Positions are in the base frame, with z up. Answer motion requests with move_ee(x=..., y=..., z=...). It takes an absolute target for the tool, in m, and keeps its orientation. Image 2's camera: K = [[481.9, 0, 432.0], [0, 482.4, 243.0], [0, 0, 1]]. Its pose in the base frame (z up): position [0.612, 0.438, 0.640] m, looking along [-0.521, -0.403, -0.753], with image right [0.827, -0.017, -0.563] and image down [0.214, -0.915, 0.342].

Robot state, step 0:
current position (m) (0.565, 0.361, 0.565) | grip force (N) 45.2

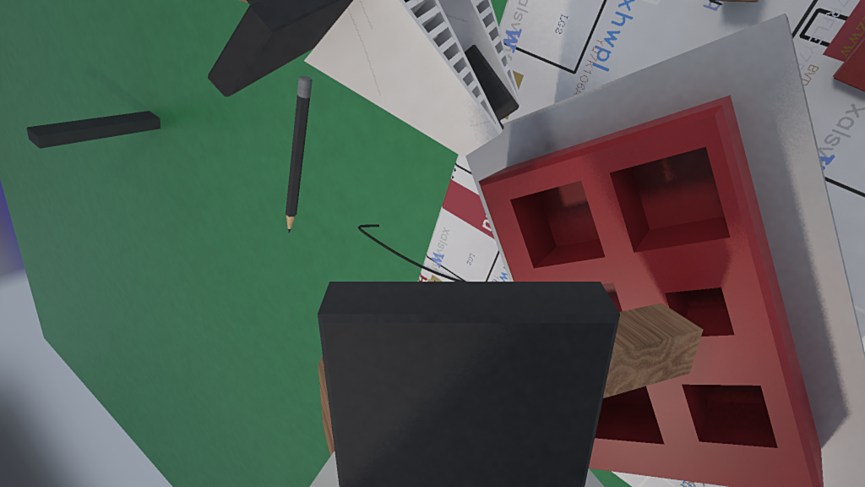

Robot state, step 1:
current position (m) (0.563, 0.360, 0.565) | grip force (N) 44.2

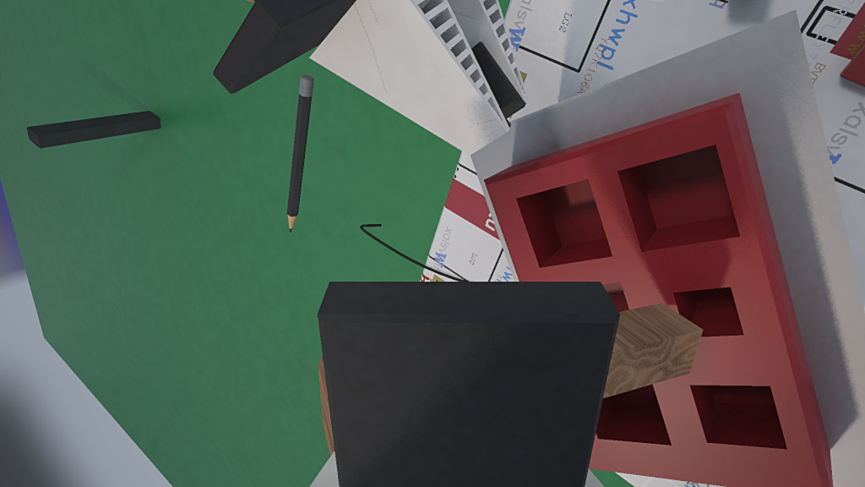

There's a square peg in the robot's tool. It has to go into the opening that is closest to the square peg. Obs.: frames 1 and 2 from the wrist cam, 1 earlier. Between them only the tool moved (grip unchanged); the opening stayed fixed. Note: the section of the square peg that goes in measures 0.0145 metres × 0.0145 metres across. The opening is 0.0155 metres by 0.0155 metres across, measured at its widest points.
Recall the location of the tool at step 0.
(0.565, 0.361, 0.565)
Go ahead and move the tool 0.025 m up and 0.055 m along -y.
move_ee(x=0.563, y=0.305, z=0.590)
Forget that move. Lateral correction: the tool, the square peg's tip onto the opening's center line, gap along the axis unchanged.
move_ee(x=0.569, y=0.362, z=0.565)
